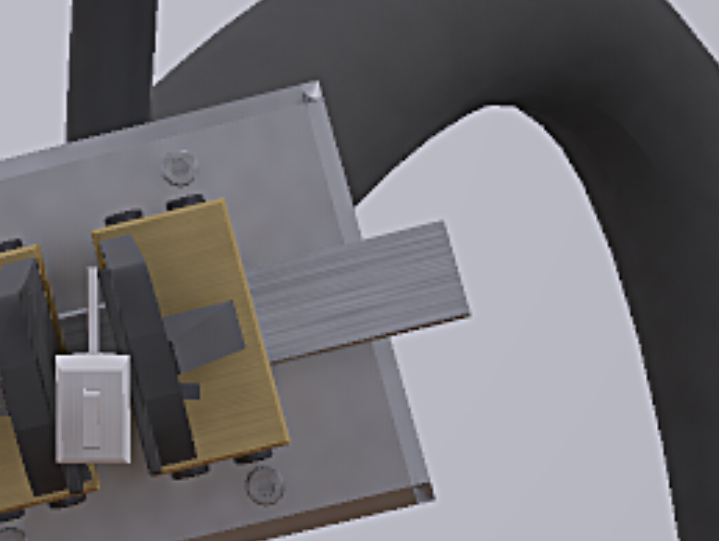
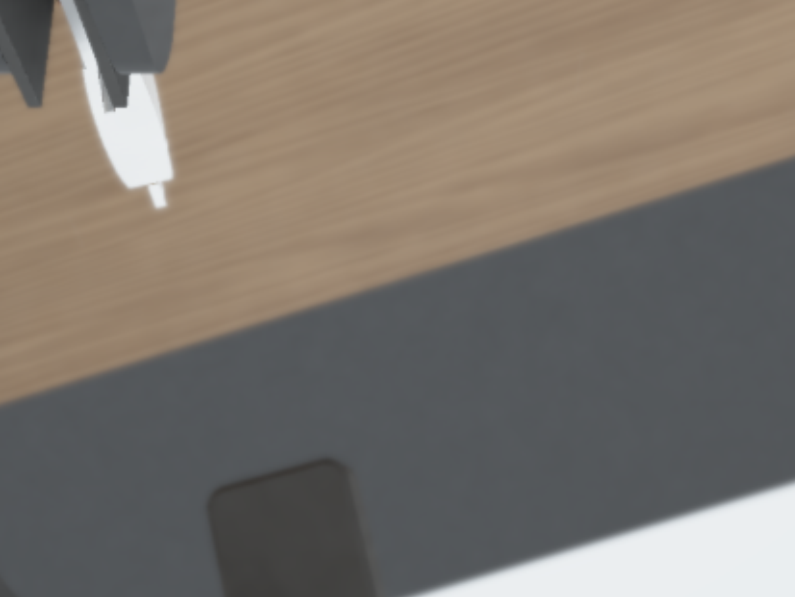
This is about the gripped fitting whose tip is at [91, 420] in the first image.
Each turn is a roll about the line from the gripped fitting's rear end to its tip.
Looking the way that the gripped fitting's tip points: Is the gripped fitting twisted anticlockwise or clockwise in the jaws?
Anticlockwise
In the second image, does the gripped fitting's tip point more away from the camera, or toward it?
Away
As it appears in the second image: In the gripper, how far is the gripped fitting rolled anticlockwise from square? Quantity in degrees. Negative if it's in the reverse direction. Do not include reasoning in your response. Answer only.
14
